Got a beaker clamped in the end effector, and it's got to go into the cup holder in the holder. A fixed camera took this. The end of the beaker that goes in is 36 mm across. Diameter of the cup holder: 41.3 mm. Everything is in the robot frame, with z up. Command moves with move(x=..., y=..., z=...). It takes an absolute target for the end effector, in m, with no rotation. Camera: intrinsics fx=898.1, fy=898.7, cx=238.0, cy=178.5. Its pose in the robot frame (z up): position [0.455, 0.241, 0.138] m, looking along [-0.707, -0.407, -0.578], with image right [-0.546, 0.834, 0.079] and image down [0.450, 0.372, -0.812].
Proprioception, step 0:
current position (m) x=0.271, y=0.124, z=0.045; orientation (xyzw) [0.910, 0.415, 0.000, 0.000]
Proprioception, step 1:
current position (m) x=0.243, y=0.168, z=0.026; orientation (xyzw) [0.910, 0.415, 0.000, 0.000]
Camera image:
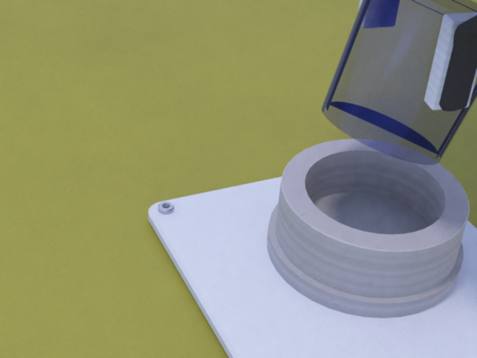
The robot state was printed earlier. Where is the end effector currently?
x=0.243, y=0.168, z=0.026
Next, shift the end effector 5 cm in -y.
move(x=0.243, y=0.118, z=0.026)
